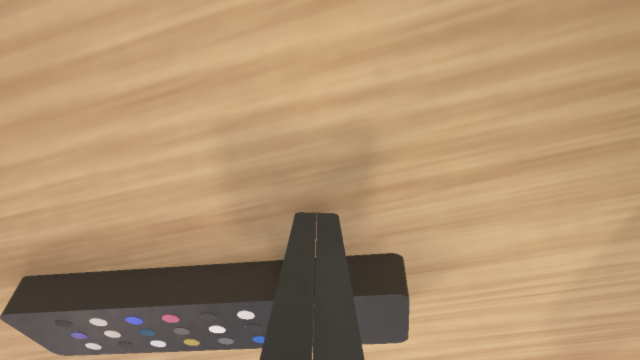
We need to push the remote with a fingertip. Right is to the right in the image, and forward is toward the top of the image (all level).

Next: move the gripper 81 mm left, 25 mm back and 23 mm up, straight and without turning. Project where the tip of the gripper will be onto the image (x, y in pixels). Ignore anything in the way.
(81, 316)

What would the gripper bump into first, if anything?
Nothing

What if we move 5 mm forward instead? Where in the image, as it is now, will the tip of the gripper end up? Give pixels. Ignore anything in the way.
(316, 213)

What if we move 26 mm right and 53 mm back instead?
(377, 298)

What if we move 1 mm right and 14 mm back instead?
(318, 246)

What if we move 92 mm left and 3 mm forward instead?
(42, 212)
